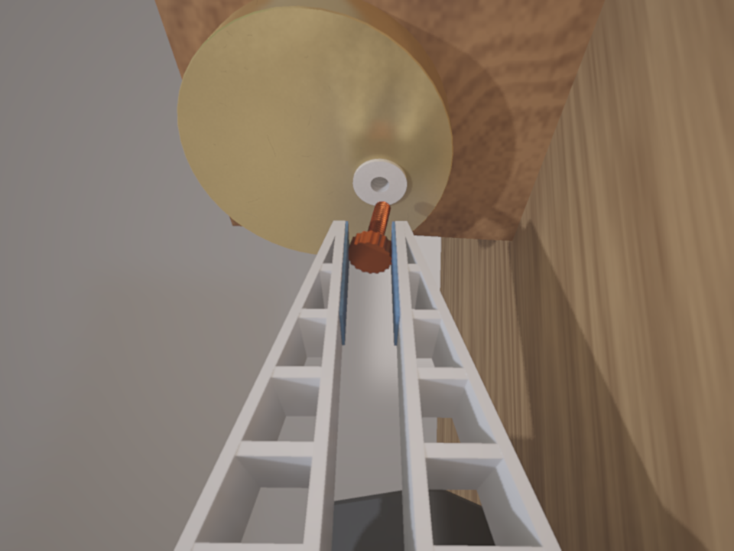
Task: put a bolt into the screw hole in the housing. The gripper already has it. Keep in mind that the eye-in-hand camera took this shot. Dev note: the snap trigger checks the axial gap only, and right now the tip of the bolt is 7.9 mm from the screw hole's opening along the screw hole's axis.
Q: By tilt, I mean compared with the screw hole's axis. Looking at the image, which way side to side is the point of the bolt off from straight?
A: Right
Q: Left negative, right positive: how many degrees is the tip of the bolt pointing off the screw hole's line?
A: 7°
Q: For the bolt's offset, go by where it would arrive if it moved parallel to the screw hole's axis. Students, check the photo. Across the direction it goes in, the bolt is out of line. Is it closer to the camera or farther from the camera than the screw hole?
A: Farther
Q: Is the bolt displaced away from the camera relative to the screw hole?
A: Yes
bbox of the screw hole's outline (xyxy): [370, 176, 389, 192]
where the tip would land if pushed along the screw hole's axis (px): x=384, y=193
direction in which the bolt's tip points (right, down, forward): [0.20, -0.75, 0.64]
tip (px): x=382, y=207
